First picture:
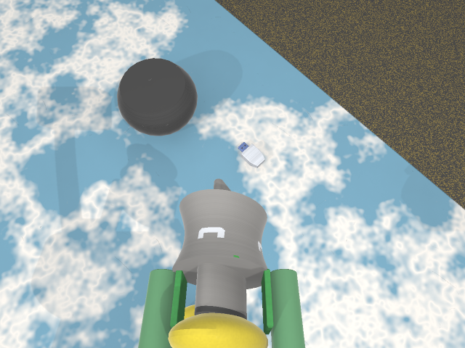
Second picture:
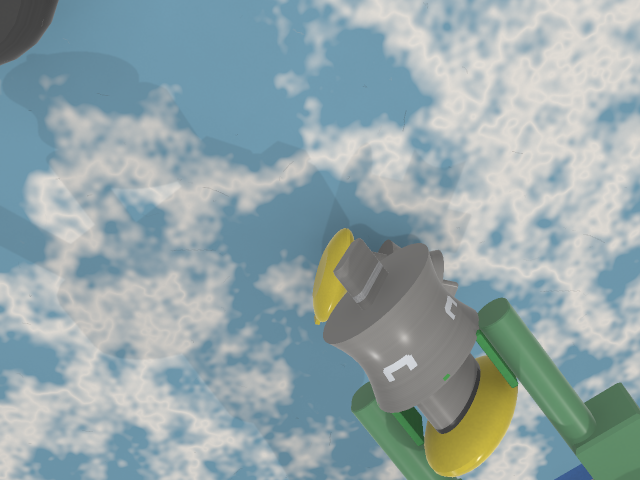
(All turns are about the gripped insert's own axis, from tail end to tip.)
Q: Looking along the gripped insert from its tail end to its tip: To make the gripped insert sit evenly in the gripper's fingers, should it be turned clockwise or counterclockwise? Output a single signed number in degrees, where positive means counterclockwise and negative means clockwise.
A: -21
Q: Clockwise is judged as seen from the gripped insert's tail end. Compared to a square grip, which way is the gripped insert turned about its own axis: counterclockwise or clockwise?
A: Counterclockwise
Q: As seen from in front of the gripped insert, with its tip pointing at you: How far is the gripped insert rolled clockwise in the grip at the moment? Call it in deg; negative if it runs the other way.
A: 21
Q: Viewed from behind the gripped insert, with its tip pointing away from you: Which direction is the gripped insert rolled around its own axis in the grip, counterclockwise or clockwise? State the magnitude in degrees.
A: 21° counterclockwise
